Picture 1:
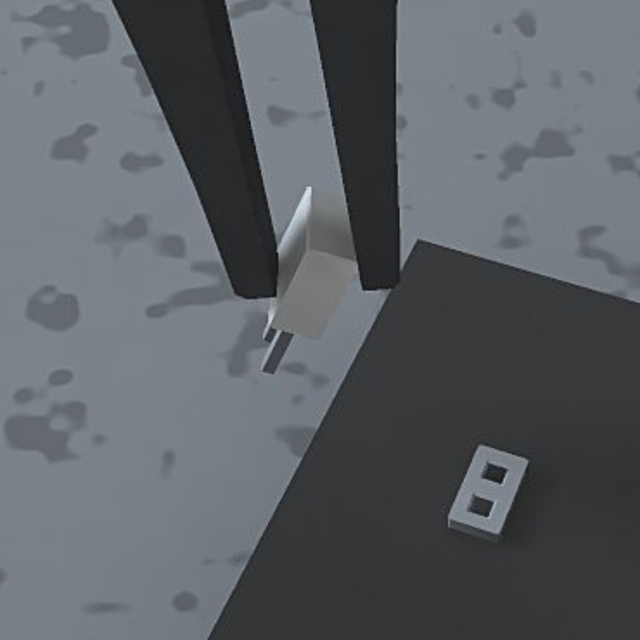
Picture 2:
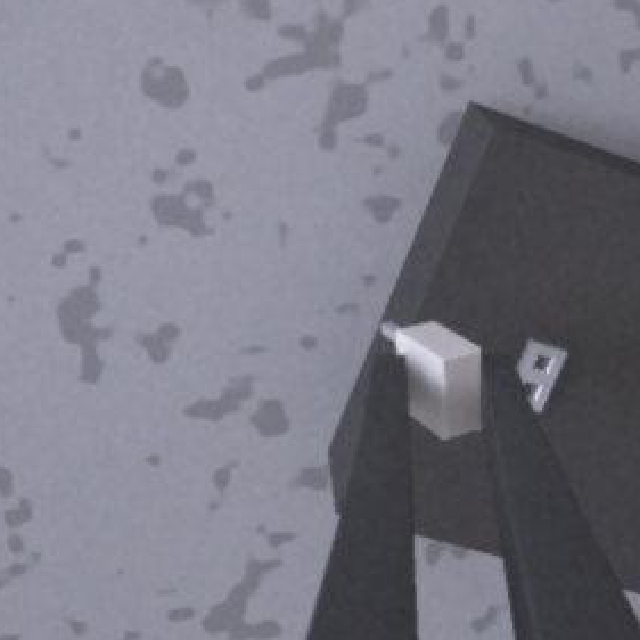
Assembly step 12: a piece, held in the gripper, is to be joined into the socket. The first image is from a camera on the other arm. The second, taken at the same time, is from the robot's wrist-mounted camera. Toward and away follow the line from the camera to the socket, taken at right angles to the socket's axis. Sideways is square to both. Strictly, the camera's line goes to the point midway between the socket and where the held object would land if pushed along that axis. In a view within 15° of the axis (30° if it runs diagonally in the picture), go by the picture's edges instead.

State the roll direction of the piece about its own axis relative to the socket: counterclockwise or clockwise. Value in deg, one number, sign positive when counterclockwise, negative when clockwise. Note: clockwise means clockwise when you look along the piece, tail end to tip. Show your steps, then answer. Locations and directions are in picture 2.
Across its tip, its midline runs from (385,322) to (386,364)
Matched to the socket, that would run from (392,322) to (379,364)
So it's rolled about 21° counterclockwise
Answer: 21
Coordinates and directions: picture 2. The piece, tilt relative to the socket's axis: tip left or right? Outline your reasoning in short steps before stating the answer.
Tip at (386,343)
20 mm back along its center line: (457,390)
If it were straight, that would be at (404,411)
The difference has a component of 55.8 px right
At about 7.66 px/mm, that's 55.8 / 7.66 = 7.3 mm
Its tail end leans asin(7.3 / 20) = 21° that way, so its tip points left
Answer: left
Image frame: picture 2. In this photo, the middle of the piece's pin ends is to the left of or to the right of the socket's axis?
left
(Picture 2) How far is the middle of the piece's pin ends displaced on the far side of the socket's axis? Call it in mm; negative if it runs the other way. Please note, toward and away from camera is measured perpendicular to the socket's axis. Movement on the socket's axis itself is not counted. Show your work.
Picture 2: tip at (386,343), socket at (537,377)
Picture 1: tip at (268,352), socket at (488,488)
Let g be the gap along the axis, d the offset away from picture 2's camera, and s the offset to the right in picture 2
s ≈ -19.6 mm
In picture 2 it looks -14.8 mm out along the axis: 0.52 g + 0.85 d + 0.09 s = -14.8
In picture 1 it looks 12.9 mm out along the axis: 0.59 g - 0.7 d + 0.4 s = 12.9
Solving: g = 9.8 mm, d = -21.3 mm
Answer: -21.3
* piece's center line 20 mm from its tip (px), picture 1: (328,233)
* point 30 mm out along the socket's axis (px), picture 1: (505,318)
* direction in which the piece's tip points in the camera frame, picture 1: [-0.40, 0.74, 0.55]
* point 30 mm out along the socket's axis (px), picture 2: (596,482)
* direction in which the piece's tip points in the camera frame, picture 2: [-0.47, -0.13, 0.87]
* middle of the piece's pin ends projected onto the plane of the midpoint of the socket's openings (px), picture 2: (378,316)
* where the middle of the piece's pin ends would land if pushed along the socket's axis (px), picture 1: (270,404)
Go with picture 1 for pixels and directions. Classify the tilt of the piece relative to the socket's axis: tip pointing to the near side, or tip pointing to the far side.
near side
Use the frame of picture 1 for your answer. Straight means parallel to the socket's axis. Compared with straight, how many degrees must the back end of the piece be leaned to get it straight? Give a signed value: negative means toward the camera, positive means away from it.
-6°
